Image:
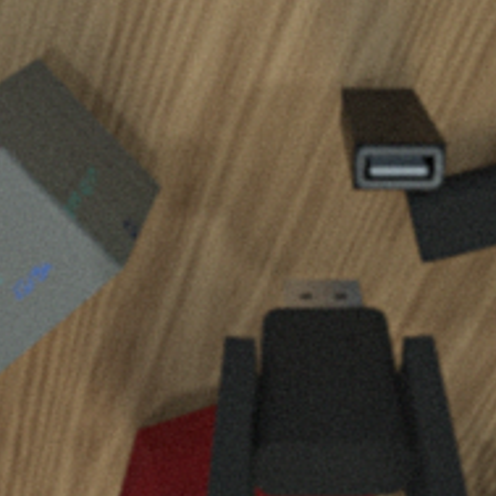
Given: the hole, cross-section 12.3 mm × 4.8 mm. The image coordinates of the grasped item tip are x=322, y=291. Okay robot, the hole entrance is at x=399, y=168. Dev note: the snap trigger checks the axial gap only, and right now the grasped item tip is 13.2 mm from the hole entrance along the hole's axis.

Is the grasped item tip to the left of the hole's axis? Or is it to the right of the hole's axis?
left
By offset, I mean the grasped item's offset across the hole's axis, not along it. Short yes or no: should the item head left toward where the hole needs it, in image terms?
No
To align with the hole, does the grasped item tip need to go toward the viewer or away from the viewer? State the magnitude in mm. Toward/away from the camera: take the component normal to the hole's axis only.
13.4 mm toward
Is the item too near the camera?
No
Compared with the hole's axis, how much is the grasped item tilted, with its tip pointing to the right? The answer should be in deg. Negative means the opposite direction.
0
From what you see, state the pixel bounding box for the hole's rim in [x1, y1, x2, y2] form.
[363, 154, 436, 181]
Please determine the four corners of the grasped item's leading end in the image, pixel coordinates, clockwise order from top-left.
x=284, y=279, x=359, y=278, x=358, y=302, x=285, y=303
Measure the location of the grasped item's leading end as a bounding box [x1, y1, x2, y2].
[284, 278, 359, 303]
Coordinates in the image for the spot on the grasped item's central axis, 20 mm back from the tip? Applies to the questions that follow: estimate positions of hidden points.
x=326, y=361
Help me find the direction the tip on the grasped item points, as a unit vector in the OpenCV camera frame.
[0.00, -0.31, 0.95]
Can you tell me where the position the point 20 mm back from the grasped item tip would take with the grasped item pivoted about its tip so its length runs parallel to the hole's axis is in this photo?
x=326, y=361
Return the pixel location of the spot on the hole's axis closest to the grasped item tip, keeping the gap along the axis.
x=410, y=197
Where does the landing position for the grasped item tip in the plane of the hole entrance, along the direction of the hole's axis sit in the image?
x=319, y=255
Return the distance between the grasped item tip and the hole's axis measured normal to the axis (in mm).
21.3
